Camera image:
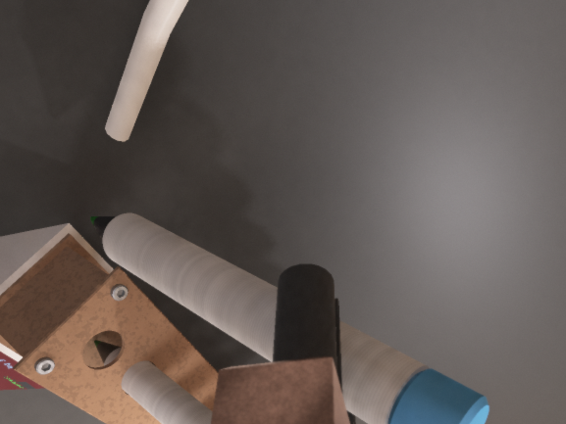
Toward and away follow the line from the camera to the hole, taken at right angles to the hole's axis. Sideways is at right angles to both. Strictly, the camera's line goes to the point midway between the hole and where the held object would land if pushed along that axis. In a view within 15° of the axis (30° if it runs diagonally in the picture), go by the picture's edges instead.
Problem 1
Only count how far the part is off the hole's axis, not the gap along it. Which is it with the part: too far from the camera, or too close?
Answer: Too close to the camera, 33.1 mm.
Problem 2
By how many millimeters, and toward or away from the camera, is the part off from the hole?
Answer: 33.1 mm toward the camera.
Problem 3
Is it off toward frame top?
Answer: Yes
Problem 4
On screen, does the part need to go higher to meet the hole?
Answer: No
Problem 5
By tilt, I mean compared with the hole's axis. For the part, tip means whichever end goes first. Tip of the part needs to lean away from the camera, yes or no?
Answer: No
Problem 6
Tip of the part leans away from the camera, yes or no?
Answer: Yes
